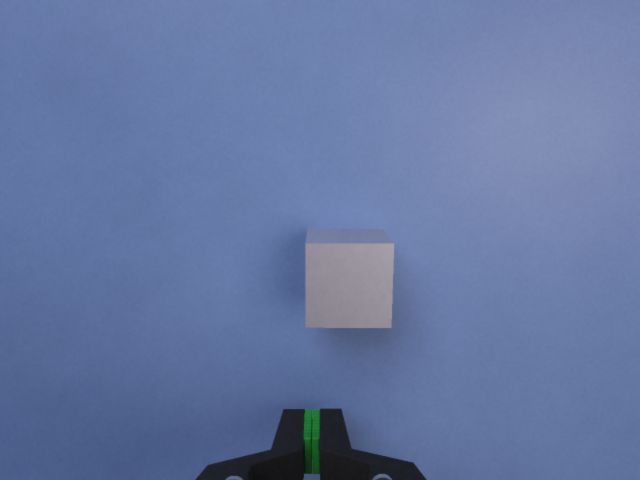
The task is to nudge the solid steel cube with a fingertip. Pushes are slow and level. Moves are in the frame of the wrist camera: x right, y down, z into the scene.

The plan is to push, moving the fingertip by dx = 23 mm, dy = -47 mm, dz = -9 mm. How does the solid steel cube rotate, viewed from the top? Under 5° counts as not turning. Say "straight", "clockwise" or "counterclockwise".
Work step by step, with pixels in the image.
The push goes from [312, 425] to [386, 287].
In the image, it goes mostly up.
The center of mass is at [346, 275].
The push's line passes right of the center of mass.
Pushing up, right of the center of mass, turns it counterclockwise.
Answer: counterclockwise

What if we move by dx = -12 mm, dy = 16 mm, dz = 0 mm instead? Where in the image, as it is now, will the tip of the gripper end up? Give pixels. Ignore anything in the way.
[277, 473]
